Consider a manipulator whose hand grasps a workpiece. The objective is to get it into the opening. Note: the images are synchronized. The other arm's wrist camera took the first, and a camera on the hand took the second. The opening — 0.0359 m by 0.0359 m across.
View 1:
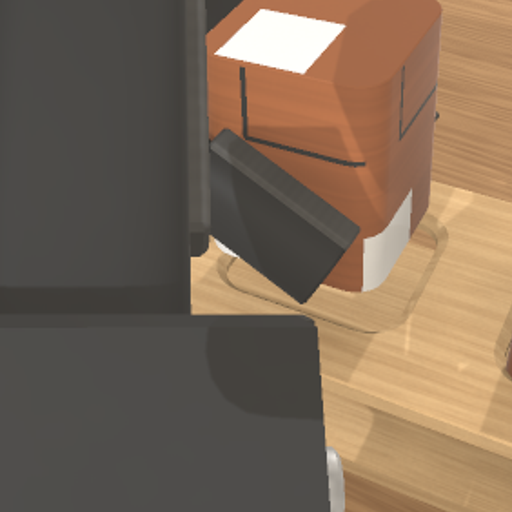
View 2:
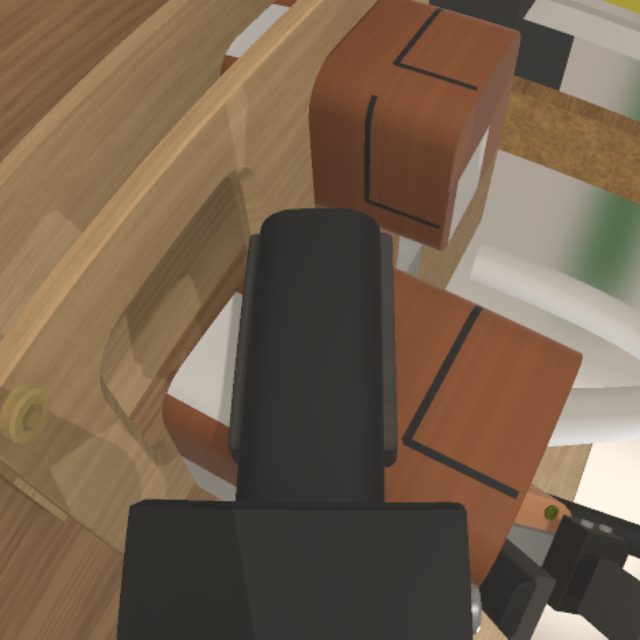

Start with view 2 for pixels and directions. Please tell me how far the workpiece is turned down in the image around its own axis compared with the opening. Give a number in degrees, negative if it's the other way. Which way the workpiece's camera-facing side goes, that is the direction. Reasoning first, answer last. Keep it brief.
Across its leading end, its midline runs from [181, 457] to [303, 280]
Matched to the opening, that would run from [181, 458] to [303, 278]
So it's rolled about 1° up in the image
So: -1
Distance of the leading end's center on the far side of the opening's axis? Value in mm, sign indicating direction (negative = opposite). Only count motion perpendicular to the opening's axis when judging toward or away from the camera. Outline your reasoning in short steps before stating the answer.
View 2: leading end at [245, 363], opening at [201, 325]
View 1: leading end at [323, 220], opening at [333, 248]
Let g be the gap along the axis, d the offset away from view 2's camera, and s the offset downward in view 2
s ≈ 2.6 mm
In view 2 it looks 8.3 mm out along the axis: 0.91 g + 0.42 d - 0.01 s = 8.3
In view 1 it looks 5.5 mm out along the axis: 0.76 g - 0.64 d - 0.04 s = 5.5
Solving: g = 8.5 mm, d = 1.4 mm
So: +1.4
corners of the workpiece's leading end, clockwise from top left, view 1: [281, 153], [437, 193], [372, 301], [203, 247]
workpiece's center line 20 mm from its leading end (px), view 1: [323, 136]
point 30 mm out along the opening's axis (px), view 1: [342, 125]
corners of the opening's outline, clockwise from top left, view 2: [246, 162], [271, 300], [168, 466], [97, 363]
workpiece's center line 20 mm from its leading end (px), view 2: [363, 422]
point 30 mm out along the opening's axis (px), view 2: [381, 402]
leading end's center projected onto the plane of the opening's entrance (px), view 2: [198, 342]
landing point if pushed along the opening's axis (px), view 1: [321, 253]
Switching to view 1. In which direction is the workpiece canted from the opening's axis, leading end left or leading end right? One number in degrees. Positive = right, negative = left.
+3
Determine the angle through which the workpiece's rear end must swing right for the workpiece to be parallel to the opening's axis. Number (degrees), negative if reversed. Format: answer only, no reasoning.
+3
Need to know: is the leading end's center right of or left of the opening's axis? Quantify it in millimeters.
2.5 mm left
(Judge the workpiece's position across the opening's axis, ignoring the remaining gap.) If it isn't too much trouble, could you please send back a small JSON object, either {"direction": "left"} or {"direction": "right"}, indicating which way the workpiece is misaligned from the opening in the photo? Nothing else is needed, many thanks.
{"direction": "left"}
